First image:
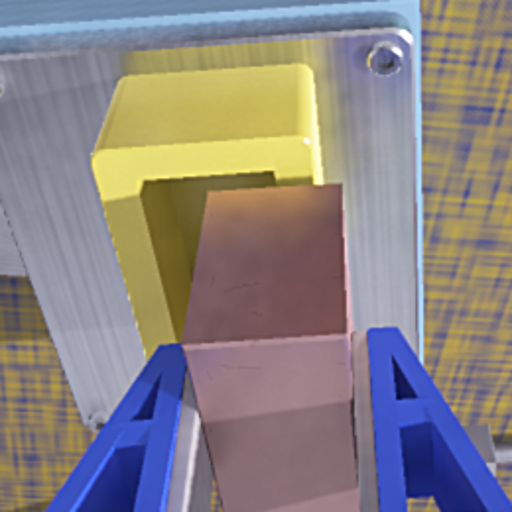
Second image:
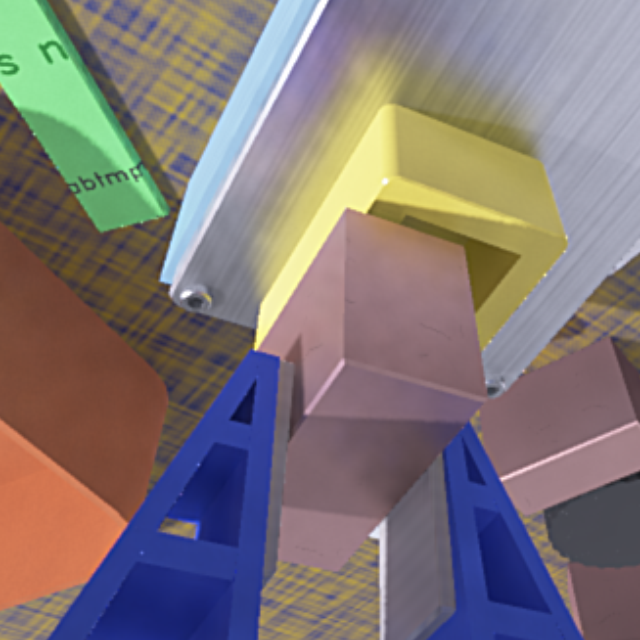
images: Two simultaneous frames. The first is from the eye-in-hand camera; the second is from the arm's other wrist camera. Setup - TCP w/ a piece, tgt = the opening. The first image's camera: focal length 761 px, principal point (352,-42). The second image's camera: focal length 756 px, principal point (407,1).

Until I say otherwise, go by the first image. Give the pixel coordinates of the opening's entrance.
(224,276)
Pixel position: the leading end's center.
(288,284)
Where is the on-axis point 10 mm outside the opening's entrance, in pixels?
(218,327)
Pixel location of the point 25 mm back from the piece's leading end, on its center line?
(282,431)
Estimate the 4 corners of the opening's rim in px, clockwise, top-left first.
(135,180), (274,170), (299,357), (182,366)
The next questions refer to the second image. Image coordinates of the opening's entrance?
(400,324)
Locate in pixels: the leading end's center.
(343,316)
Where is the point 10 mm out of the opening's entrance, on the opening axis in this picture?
(402,375)
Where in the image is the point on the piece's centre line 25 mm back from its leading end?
(341,463)
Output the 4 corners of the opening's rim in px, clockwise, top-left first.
(406,214), (522,255), (395,415), (289,386)
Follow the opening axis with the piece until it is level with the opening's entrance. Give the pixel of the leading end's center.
(344,304)
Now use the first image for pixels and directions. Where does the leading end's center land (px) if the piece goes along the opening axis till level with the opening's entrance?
(289,273)
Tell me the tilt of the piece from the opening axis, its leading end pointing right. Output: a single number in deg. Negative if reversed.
1
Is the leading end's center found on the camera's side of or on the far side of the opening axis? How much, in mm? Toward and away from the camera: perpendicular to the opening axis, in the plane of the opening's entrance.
Camera's side, 1.3 mm
